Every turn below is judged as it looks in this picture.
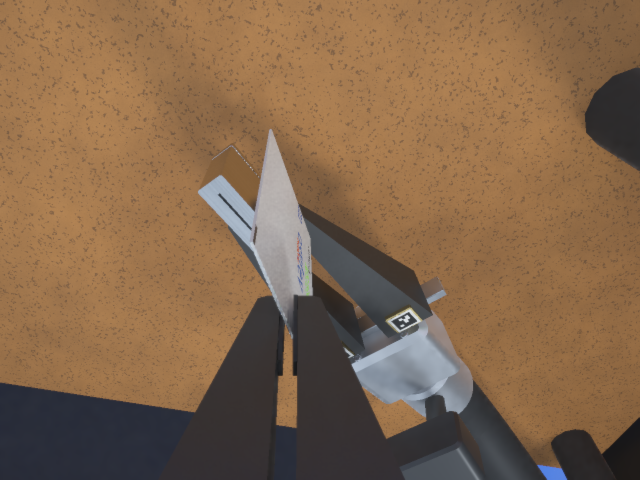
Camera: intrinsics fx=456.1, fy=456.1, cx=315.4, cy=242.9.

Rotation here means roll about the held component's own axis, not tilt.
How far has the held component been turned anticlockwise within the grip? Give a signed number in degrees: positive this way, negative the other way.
17
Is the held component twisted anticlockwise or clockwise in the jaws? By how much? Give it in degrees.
Anticlockwise, 17°
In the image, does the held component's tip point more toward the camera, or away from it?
Away
